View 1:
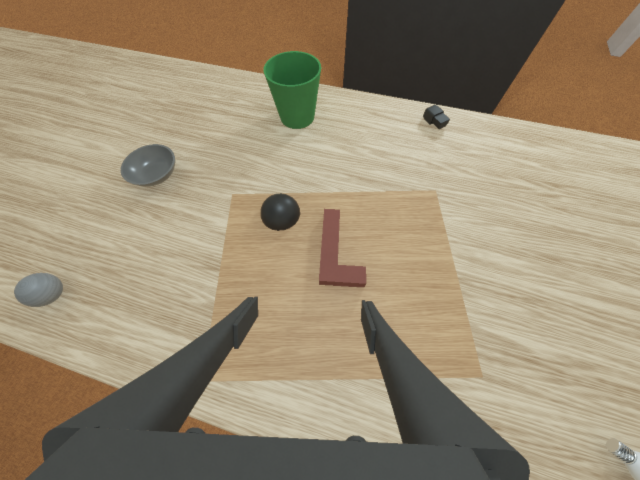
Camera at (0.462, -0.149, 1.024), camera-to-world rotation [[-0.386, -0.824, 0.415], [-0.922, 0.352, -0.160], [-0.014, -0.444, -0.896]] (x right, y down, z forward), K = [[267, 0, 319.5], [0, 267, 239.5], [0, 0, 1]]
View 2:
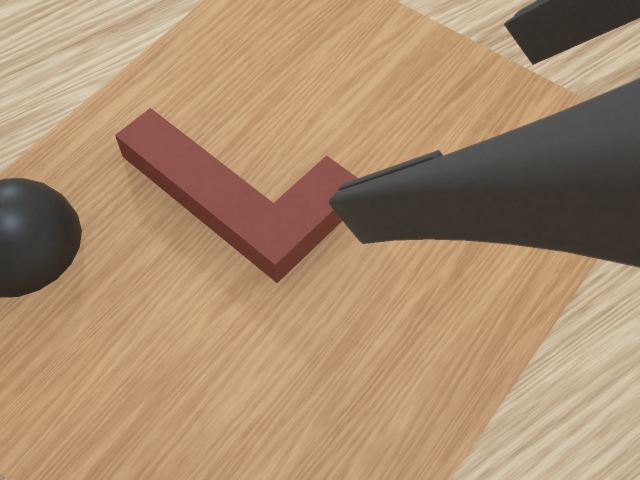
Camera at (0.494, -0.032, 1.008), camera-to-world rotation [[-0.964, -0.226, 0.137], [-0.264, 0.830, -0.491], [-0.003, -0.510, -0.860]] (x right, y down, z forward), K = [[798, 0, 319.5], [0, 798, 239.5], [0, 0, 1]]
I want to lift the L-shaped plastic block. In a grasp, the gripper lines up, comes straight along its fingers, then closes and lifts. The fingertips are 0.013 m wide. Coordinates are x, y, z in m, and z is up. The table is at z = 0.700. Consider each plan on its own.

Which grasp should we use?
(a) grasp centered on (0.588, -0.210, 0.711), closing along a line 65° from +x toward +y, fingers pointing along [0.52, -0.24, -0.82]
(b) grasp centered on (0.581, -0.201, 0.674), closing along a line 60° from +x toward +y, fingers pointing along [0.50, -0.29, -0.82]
(a)

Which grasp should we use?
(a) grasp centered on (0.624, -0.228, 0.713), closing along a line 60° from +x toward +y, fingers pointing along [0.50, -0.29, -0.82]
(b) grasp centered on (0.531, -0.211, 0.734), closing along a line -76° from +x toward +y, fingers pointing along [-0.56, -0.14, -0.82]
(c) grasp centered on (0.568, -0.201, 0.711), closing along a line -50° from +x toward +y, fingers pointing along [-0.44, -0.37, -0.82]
(a)

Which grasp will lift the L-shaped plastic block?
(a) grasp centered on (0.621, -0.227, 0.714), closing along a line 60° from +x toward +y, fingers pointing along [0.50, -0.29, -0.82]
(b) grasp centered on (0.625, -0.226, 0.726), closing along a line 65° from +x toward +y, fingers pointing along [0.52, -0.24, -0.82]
(a)

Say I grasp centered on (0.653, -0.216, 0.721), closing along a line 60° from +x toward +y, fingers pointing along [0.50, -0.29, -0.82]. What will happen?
A finger hits the dome on the way in.
